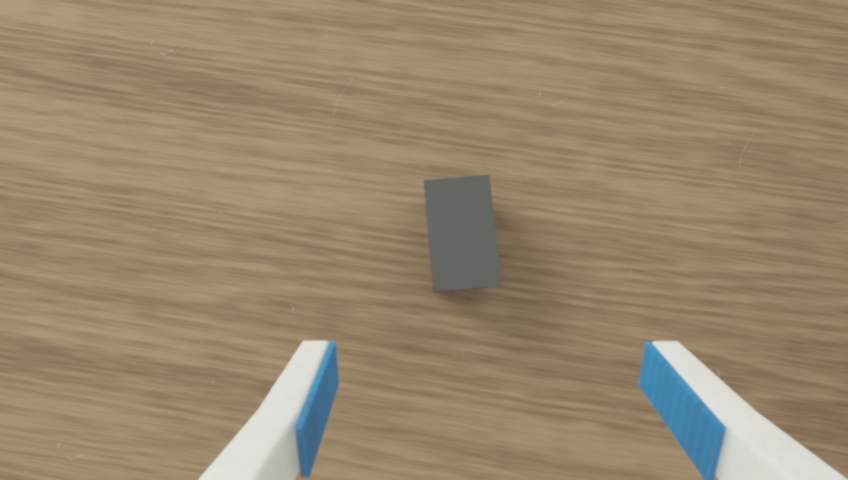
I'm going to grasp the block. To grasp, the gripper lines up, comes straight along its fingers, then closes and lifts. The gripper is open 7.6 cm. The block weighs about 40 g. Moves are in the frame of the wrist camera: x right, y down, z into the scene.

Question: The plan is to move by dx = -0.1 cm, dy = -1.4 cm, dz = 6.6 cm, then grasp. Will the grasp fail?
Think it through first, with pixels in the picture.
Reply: Open fingertips: (367, 282) and (559, 282)
Their height above the table: 3.4 cm
Way in: clear.
The fingers overlap it by 0.6 cm from their tips.
Width at the pads: 2.6 cm
Once gripped, the pads press on it head-on.
Weight: about 40 g
Center of mass: (459, 238)
The pads can hold that.
Answer: No
